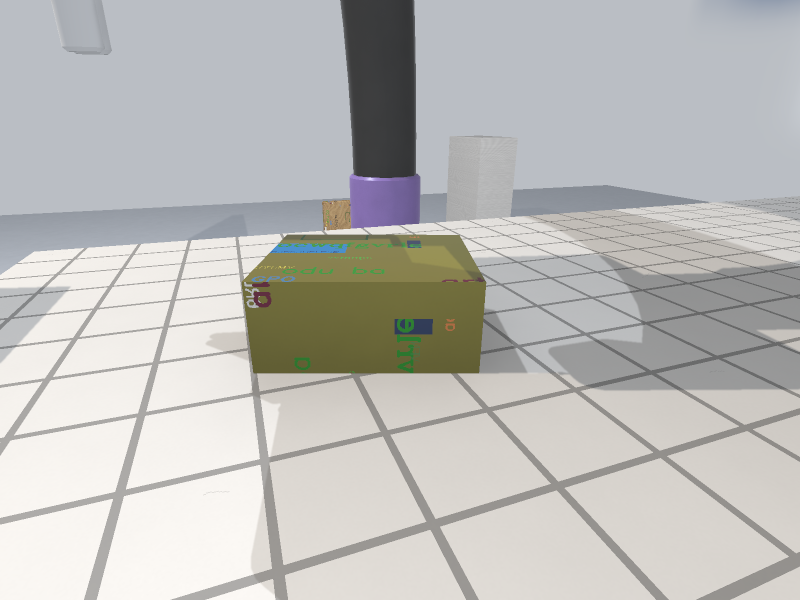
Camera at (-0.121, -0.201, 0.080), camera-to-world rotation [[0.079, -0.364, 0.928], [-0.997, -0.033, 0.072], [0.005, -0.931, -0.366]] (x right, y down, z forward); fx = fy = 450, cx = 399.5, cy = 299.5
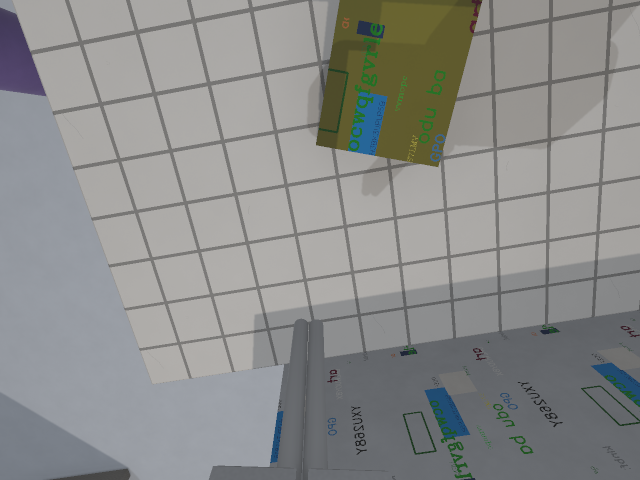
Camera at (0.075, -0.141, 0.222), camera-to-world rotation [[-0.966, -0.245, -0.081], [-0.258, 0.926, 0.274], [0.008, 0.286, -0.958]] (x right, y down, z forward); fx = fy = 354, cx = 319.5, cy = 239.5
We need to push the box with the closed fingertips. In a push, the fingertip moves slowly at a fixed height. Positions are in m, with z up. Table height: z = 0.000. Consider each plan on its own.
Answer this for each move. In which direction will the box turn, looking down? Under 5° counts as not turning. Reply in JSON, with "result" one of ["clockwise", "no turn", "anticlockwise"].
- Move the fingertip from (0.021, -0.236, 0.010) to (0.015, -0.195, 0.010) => {"result": "clockwise"}
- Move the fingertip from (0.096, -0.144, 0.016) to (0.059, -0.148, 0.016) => {"result": "anticlockwise"}
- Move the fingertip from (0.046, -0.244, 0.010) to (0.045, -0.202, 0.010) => {"result": "no turn"}
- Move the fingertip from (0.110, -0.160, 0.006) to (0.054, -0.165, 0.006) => {"result": "anticlockwise"}
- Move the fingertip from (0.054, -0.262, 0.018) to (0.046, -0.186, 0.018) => {"result": "no turn"}
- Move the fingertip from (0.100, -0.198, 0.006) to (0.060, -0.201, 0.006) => {"result": "clockwise"}
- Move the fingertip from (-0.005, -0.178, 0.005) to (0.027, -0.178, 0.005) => {"result": "no turn"}
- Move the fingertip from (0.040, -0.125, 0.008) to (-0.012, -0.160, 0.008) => {"result": "anticlockwise"}
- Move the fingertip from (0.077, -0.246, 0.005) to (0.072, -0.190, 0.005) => {"result": "anticlockwise"}
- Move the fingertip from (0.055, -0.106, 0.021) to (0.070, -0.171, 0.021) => {"result": "clockwise"}
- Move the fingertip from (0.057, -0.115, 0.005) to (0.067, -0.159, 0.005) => {"result": "clockwise"}
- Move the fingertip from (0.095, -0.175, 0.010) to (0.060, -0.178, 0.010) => {"result": "no turn"}
